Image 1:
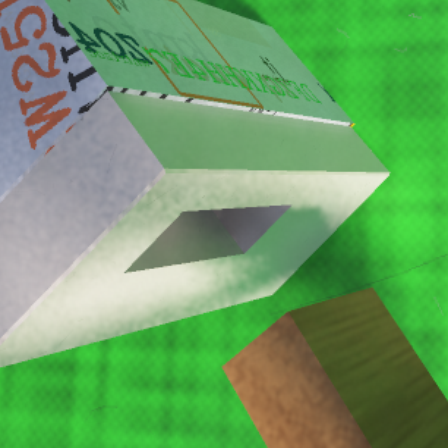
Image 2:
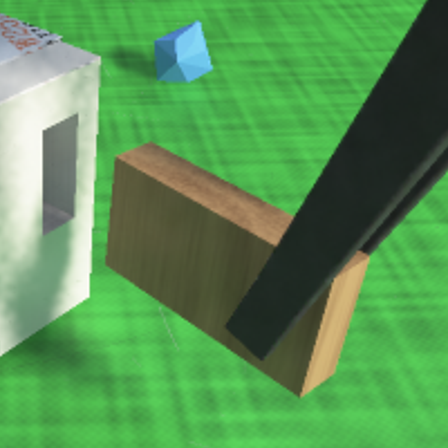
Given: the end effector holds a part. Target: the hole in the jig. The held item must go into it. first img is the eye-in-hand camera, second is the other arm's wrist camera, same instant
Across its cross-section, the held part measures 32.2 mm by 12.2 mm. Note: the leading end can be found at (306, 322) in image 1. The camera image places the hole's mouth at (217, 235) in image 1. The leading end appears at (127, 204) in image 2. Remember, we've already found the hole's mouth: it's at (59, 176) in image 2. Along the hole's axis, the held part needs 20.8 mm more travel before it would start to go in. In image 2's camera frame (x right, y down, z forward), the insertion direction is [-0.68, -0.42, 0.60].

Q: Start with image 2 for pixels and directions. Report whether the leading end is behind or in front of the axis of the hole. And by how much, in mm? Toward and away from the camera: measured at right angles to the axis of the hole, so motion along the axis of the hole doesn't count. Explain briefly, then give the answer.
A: Image 2: leading end at (127, 204), hole at (59, 176)
Image 1: leading end at (306, 322), hole at (217, 235)
Let g be the gap along the axis, d the offset away from image 2's camera, and s the offset downward in image 2
s ≈ -1.4 mm
In image 2 it looks 18.4 mm out along the axis: 0.81 g + 0.58 d = 18.4
In image 1 it looks 2.8 mm across the axis (right is positive): 0.97 d - 0.23 s = 2.8
Solving: g = 20.9 mm, d = 2.6 mm
Final answer: Behind, 2.6 mm
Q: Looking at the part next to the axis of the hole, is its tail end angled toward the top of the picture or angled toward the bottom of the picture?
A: Down
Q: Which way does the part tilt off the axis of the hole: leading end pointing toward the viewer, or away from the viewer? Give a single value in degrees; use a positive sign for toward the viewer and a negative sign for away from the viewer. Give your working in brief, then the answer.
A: If it were straight, the part would be seen about 59° from end-on
It's seen about 55° from end-on
Its tail end leans 59 - 55 = 4° toward the viewer, so its leading end points away from the viewer
Final answer: -4
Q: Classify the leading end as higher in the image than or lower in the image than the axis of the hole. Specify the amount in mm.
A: Higher, 1.4 mm
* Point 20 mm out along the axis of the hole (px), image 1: (288, 331)
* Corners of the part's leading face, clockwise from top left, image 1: (221, 367), (287, 311), (372, 287), (320, 331)
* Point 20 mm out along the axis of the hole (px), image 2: (117, 206)
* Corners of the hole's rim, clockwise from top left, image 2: (43, 130), (78, 112), (74, 217), (42, 236)
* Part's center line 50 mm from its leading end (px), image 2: (291, 304)
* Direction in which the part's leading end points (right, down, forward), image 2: [-0.61, -0.46, 0.64]
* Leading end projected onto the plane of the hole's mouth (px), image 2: (67, 174)
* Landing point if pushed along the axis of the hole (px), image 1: (231, 222)
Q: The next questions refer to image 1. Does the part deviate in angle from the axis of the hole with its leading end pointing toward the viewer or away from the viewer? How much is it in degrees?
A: Toward, 2°
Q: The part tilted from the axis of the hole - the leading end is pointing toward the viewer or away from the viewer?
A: Toward
